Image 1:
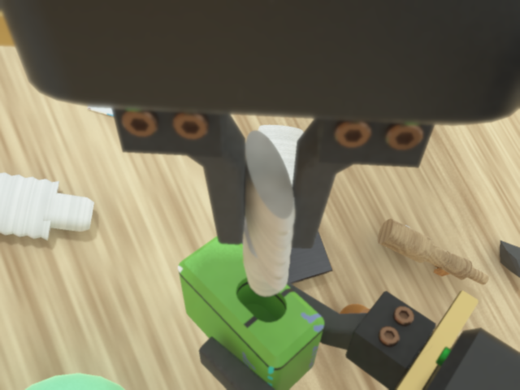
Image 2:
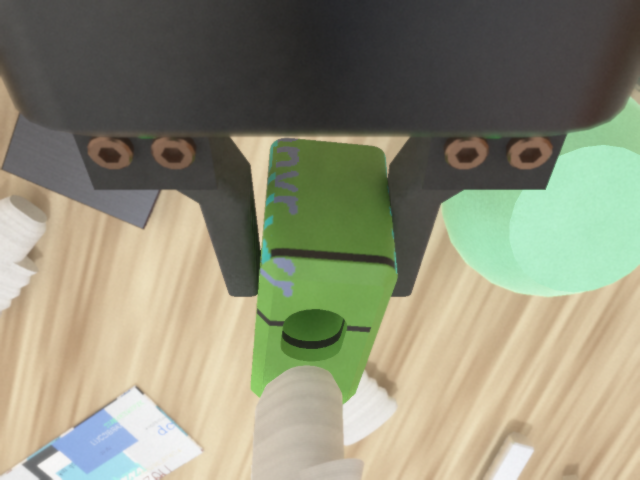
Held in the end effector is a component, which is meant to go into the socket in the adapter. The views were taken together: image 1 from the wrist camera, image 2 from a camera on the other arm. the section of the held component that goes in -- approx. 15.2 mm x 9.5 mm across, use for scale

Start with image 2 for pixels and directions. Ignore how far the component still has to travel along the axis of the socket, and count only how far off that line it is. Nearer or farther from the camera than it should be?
farther

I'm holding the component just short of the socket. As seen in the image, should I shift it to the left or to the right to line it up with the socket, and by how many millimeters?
To the right, 2.1 mm

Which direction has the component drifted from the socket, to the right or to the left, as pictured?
It has drifted to the left.

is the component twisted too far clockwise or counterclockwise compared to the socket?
clockwise

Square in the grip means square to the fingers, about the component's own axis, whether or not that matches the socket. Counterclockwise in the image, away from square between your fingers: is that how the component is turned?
Yes

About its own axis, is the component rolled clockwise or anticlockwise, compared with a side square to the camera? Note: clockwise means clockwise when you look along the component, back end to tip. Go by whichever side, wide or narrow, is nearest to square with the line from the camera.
Clockwise
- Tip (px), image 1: (264, 276)
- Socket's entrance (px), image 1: (261, 298)
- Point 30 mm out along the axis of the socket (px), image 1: (264, 231)
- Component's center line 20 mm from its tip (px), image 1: (265, 230)
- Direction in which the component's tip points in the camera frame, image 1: [-0.02, 0.65, 0.76]
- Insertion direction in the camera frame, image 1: [-0.02, 0.65, 0.76]
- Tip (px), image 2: (298, 384)
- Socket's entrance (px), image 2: (312, 336)
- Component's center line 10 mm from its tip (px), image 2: (297, 449)
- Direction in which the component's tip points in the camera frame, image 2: [-0.01, -0.76, 0.65]
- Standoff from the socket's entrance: 7.5 mm
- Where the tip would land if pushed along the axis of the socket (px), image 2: (299, 340)
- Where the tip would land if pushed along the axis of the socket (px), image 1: (263, 290)

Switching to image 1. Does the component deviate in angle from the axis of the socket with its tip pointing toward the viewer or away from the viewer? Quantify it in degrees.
0°
